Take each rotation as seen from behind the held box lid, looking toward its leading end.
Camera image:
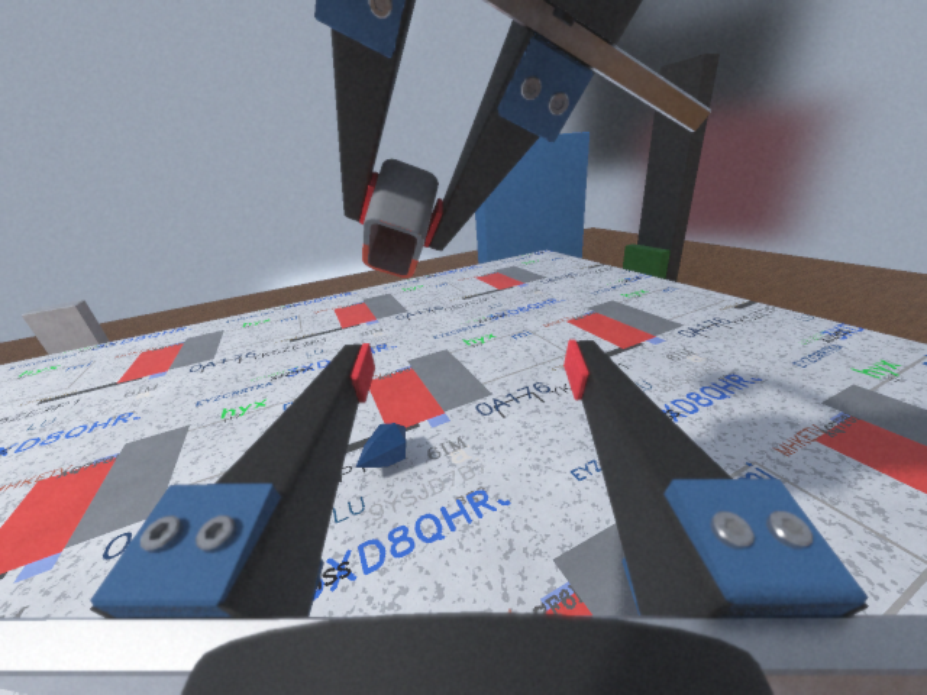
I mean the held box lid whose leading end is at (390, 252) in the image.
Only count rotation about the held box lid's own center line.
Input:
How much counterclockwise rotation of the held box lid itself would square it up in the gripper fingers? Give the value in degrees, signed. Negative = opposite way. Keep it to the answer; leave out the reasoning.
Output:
5.7
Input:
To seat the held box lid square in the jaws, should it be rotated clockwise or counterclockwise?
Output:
counterclockwise
